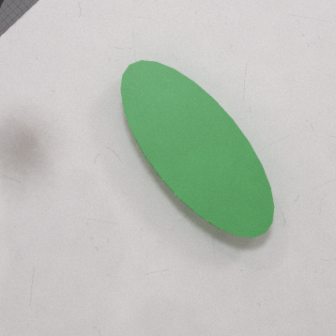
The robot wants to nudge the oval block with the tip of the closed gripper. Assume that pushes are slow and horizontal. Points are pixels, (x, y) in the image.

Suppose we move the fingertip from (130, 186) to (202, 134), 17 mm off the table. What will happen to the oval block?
It slides, and turns clockwise by about 20° (seen from above).
